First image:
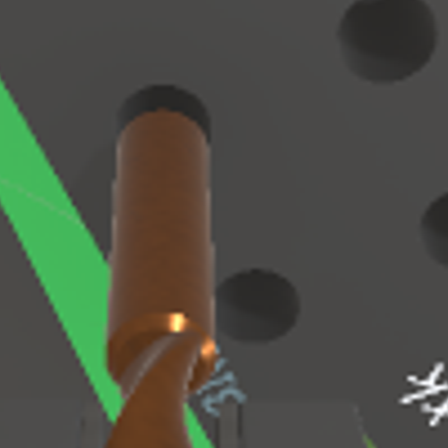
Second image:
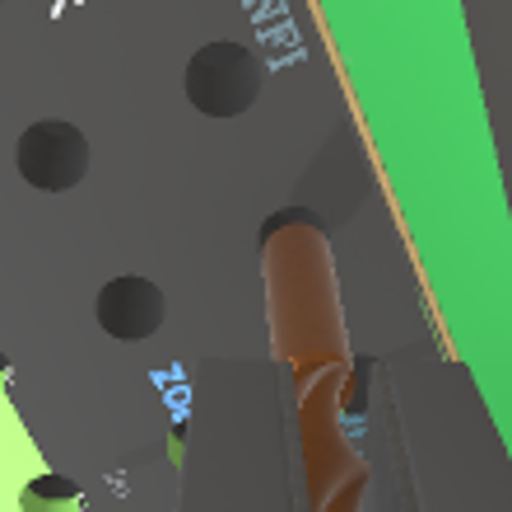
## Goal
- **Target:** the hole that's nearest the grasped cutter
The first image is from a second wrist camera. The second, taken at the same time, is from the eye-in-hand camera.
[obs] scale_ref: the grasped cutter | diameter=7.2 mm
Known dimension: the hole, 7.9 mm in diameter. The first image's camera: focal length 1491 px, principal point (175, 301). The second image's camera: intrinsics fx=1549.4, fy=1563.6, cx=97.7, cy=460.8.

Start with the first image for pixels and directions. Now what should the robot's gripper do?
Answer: It's lined up and straight, so push it straight in.
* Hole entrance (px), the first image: (162, 129)
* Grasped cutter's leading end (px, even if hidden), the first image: (162, 146)
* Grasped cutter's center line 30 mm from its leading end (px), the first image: (160, 374)
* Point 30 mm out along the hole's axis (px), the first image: (160, 346)
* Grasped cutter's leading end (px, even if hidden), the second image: (295, 252)
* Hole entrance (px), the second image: (294, 241)
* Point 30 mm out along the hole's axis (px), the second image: (314, 379)
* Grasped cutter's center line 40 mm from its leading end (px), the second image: (325, 454)
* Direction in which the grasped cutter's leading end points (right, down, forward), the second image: [0.04, -0.53, 0.85]
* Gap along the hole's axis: 3 mm
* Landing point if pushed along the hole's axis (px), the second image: (294, 240)
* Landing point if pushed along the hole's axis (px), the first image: (162, 129)
